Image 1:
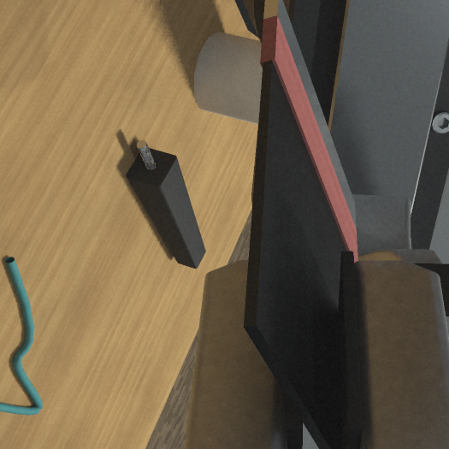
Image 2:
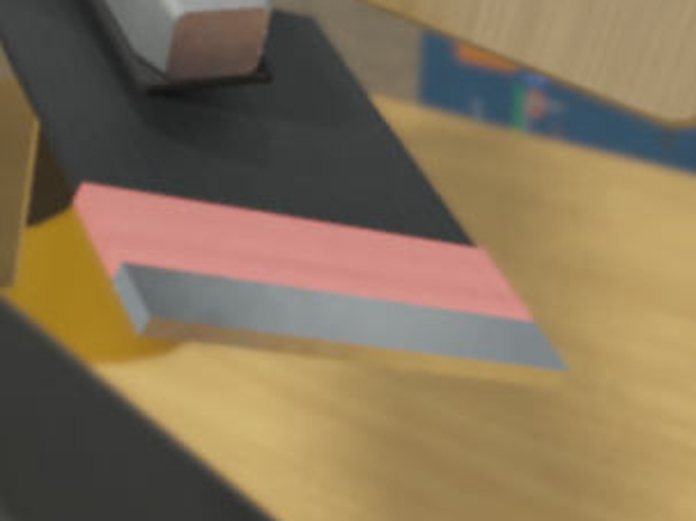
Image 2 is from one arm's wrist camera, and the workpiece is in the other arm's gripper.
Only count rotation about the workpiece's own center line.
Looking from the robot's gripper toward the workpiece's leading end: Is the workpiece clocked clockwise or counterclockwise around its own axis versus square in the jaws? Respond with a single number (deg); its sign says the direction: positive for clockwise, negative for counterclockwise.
-17
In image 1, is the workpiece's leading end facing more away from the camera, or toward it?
away
